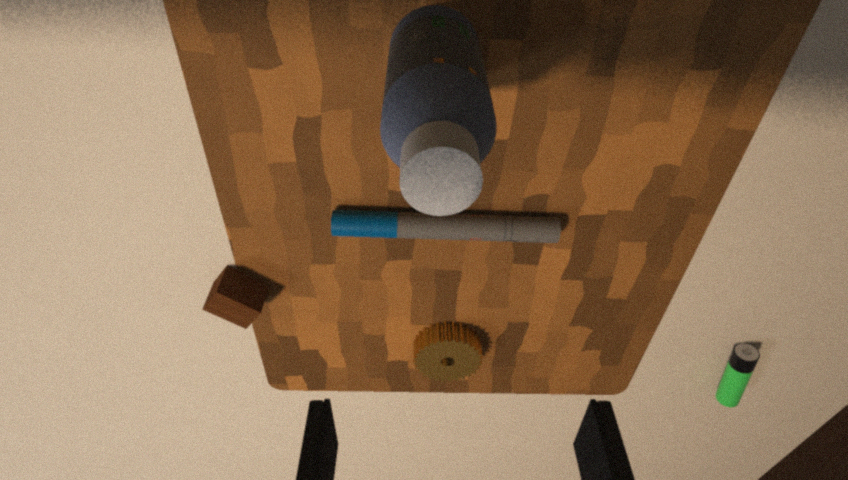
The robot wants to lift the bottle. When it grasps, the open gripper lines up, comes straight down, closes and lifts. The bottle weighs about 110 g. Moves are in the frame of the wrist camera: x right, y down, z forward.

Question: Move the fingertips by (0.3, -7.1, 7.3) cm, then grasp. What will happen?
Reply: It's held firmly, and lifts cleanly.

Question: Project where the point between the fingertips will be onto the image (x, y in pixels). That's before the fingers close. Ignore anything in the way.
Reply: (452, 166)

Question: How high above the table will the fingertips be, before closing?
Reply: 9.2 cm

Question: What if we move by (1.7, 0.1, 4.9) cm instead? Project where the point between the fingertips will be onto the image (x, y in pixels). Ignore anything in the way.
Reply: (500, 374)

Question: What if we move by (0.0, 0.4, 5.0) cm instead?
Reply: (448, 382)
